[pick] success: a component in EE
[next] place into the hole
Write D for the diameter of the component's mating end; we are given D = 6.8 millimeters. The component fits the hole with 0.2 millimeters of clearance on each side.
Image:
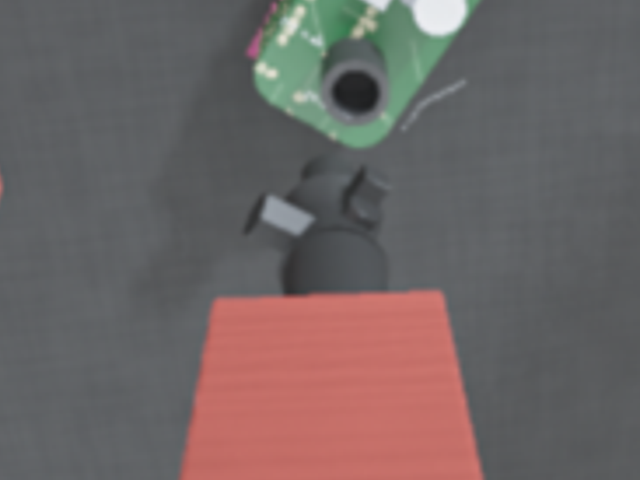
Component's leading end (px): (328, 177)
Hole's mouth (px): (355, 94)
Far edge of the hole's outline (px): (356, 117)
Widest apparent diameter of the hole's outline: 50 px
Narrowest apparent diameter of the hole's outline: 47 px
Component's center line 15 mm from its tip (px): (332, 248)
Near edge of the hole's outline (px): (354, 70)
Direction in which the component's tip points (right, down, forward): [-0.08, -0.60, 0.80]
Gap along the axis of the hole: 26.2 mm
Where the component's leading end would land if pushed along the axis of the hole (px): (326, 93)

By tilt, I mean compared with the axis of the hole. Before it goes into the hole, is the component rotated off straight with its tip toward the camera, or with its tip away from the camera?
It's rotated with its tip toward the camera.

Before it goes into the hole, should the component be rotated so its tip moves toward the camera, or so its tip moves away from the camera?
It should be rotated so its tip moves away from the camera.

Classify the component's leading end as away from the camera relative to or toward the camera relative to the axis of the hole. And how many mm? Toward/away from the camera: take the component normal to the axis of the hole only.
0.3 mm toward
